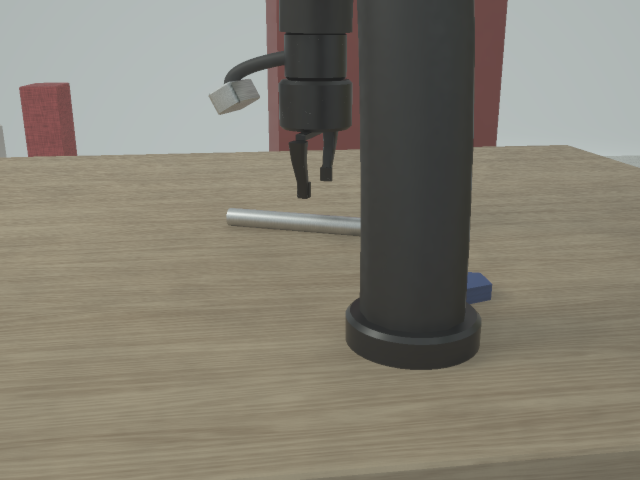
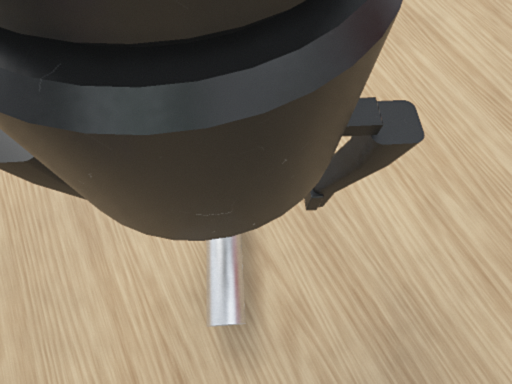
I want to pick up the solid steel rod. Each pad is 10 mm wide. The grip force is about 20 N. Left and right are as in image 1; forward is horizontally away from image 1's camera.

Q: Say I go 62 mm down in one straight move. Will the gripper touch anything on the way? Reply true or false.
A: true
